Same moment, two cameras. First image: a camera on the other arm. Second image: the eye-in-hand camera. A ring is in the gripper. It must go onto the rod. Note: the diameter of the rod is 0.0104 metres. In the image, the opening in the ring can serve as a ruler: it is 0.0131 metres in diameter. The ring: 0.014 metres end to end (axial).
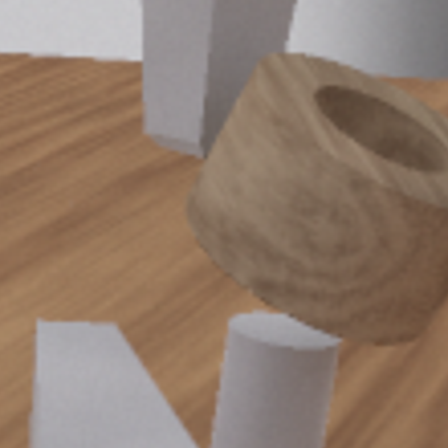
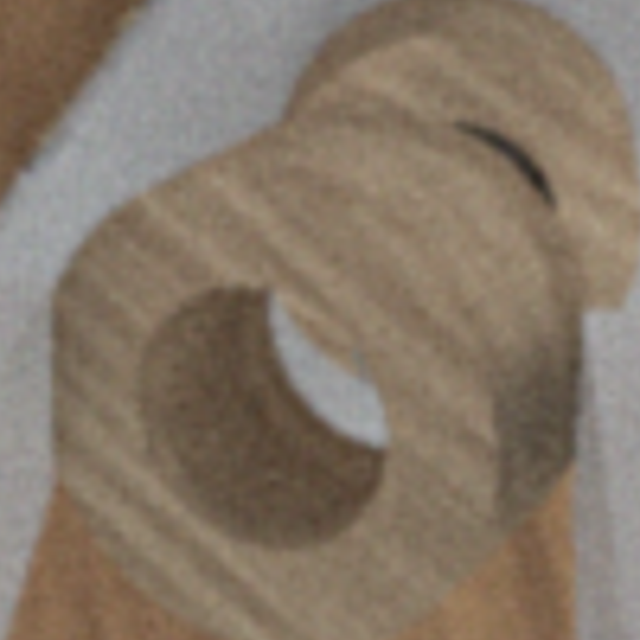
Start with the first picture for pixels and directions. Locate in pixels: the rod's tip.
[285, 329]
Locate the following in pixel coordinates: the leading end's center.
[306, 260]
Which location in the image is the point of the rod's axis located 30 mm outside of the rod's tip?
[337, 3]
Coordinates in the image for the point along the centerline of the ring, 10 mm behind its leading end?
[361, 167]
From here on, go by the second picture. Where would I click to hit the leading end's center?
[386, 328]
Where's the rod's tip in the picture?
[445, 337]
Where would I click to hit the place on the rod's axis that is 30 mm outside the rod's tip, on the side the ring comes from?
[429, 577]
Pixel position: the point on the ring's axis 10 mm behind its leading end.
[297, 392]
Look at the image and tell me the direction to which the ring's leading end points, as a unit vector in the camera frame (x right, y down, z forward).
[0.38, -0.28, 0.88]
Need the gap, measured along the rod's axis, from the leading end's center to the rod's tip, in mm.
8 mm
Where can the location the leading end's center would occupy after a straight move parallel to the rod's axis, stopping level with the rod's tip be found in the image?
[392, 277]
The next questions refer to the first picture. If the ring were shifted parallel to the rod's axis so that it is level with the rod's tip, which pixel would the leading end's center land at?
[292, 344]
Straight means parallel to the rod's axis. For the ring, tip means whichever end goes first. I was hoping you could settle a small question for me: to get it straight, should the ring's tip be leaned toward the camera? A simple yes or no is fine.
Yes
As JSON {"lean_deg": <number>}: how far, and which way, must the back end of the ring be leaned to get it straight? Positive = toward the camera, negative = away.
{"lean_deg": -12}
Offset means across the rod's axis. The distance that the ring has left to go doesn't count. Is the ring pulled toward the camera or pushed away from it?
pulled
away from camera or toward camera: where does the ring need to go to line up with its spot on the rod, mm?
away from camera, 4 mm
